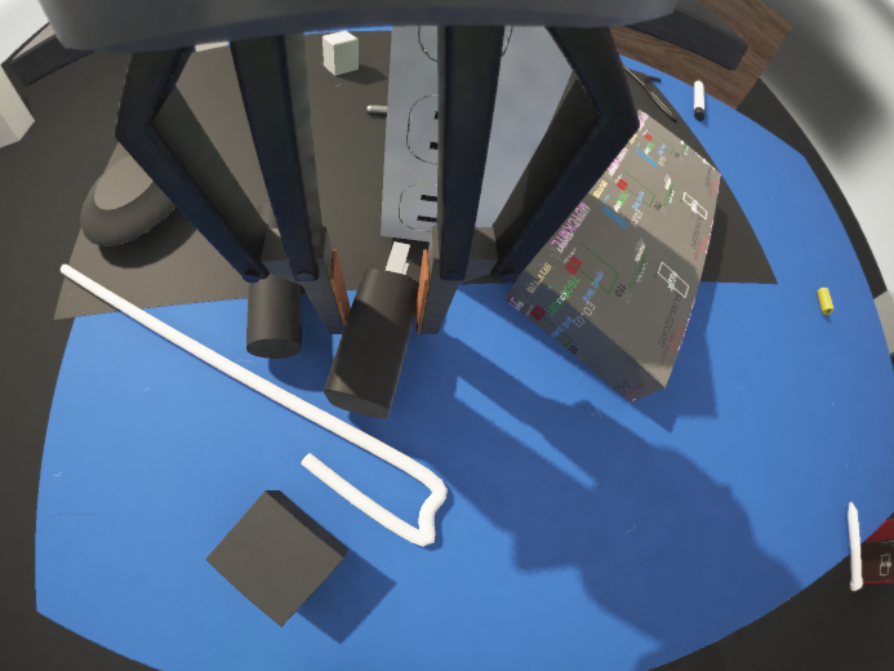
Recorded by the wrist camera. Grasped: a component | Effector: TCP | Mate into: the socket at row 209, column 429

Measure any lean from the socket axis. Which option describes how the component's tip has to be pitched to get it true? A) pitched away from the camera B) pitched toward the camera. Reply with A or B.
B

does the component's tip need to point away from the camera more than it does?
no

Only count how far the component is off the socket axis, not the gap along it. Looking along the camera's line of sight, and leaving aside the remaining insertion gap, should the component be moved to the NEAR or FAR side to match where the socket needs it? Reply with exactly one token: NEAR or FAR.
NEAR

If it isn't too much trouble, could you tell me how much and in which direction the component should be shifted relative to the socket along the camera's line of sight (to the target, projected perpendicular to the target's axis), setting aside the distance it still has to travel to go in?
13 mm toward the camera

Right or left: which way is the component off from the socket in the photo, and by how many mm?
Left, 9 mm

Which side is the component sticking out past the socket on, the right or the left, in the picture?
left

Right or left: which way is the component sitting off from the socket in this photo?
left

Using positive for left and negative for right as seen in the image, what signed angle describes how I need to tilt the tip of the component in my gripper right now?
8°

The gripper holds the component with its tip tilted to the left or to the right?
The tip is tilted to the right.
